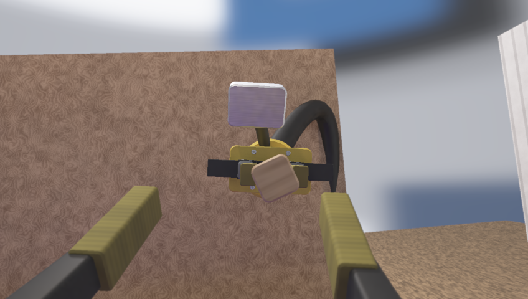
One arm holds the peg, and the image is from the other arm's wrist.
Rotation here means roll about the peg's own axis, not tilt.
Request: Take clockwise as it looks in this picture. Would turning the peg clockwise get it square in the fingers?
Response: Yes
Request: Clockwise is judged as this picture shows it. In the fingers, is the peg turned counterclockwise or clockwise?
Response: Counterclockwise
